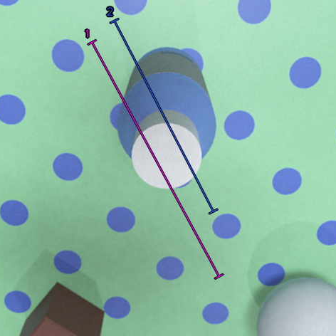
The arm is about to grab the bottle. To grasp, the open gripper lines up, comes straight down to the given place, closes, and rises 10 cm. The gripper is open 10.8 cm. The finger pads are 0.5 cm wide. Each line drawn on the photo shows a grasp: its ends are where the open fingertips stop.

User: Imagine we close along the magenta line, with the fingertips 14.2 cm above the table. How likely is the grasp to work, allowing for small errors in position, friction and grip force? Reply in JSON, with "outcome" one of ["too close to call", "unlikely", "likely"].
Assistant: {"outcome": "unlikely"}
